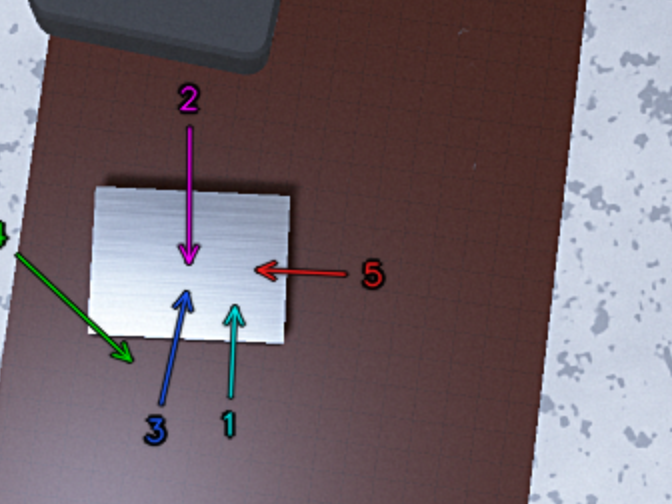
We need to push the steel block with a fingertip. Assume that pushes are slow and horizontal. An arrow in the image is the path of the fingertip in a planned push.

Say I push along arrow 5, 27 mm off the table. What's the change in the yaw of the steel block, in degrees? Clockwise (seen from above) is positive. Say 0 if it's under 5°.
0
